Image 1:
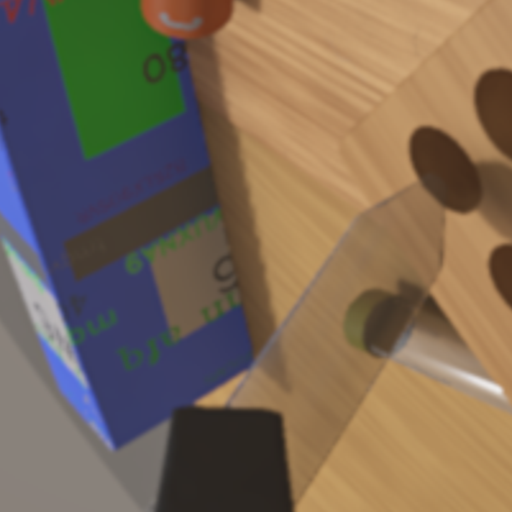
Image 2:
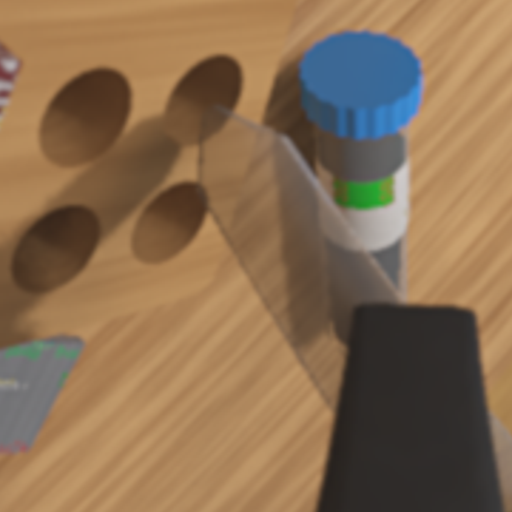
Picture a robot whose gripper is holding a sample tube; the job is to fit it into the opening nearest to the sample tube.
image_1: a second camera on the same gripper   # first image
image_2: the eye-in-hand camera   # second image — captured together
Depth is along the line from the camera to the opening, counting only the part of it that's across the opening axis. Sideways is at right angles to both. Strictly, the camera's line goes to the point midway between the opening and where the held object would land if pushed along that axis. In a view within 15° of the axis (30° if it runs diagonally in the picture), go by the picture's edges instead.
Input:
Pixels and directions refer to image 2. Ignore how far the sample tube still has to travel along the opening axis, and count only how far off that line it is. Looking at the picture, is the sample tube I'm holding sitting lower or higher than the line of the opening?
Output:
lower
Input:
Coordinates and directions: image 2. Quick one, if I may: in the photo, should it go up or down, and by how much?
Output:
Up, 1 mm
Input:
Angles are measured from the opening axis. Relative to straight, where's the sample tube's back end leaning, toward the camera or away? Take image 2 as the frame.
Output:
It's leaning toward the camera.
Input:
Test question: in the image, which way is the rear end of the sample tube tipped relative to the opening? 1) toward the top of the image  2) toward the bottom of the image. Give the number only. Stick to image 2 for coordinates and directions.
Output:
2
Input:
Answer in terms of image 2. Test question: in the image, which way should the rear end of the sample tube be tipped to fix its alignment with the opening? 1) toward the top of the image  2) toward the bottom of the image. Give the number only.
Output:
1
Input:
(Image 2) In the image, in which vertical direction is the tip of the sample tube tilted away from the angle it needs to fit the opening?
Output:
Up
